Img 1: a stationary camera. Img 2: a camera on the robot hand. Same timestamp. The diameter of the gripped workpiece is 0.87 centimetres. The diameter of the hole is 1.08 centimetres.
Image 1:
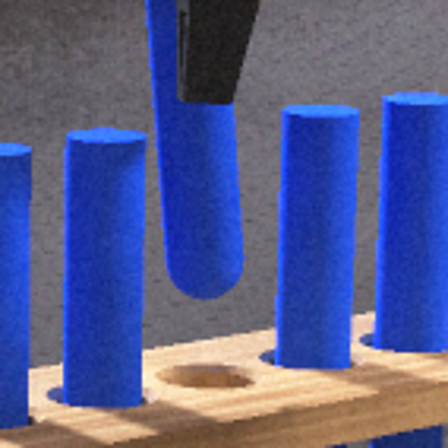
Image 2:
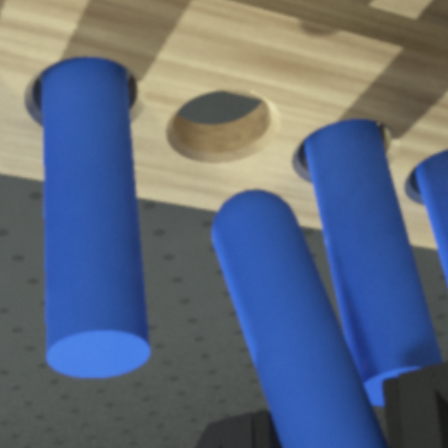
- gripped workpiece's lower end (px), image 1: x=207, y=296
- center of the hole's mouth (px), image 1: x=209, y=376
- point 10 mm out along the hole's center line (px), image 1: x=211, y=289
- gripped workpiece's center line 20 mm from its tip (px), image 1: x=194, y=125
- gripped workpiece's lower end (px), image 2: x=242, y=198
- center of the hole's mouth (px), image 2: x=223, y=128
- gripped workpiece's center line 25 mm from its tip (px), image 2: x=326, y=423
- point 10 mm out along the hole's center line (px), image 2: x=234, y=203
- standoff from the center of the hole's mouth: 9.3 mm
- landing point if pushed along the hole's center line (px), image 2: x=231, y=128
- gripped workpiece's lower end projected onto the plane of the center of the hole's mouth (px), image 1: x=205, y=377
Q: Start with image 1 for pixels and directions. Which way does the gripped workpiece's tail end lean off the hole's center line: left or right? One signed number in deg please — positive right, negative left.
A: -5
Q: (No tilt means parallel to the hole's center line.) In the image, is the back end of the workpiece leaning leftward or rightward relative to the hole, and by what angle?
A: Leftward, 5°
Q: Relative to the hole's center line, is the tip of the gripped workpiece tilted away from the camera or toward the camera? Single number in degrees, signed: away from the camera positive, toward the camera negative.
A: 8
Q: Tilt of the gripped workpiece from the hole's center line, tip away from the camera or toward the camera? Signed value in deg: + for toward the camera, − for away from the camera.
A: -8
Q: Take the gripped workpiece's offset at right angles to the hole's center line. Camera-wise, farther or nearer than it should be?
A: Nearer
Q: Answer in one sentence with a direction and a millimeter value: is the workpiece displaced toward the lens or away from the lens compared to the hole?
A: It is displaced 0.8 mm toward the lens.
